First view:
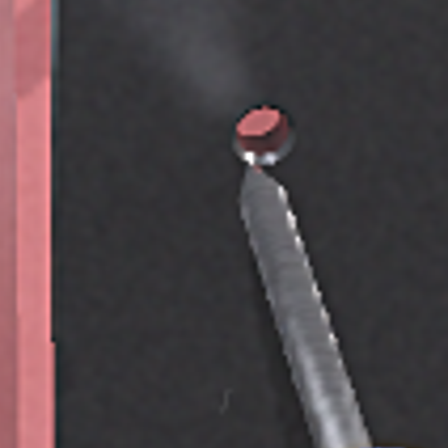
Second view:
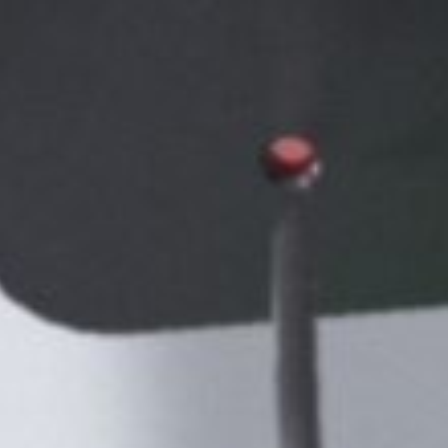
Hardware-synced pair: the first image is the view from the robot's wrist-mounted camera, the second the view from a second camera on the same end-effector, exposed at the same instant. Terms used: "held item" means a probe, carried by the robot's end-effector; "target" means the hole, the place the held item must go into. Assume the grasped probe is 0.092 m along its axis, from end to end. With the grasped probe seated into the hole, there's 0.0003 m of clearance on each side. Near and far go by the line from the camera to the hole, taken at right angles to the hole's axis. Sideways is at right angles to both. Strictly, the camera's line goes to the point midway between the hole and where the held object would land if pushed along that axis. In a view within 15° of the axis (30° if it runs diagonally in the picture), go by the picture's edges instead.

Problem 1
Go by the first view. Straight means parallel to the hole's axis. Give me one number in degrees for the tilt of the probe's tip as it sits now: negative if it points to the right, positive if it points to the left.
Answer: -2°
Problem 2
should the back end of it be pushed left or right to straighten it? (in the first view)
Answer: right
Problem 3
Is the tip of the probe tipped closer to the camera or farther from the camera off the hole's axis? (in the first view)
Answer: closer
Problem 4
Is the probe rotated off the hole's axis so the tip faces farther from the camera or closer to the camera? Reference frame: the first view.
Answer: closer
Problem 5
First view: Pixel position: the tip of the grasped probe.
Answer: (250, 165)
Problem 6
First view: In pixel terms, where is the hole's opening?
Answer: (264, 134)
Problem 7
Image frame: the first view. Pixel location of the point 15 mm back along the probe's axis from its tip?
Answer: (295, 300)
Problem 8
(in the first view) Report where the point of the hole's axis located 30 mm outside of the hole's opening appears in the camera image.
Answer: (375, 387)
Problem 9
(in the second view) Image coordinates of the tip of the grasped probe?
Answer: (291, 211)
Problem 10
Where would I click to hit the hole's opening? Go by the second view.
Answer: (289, 162)
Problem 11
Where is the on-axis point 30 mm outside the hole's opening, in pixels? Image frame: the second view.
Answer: (262, 428)
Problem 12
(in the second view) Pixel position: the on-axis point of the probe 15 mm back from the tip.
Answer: (295, 339)
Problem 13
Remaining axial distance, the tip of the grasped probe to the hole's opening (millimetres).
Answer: 3.8 mm
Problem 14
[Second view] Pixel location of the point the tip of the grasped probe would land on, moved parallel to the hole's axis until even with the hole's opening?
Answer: (294, 182)
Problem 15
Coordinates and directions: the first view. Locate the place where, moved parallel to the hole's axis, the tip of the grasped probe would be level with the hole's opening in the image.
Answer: (239, 137)
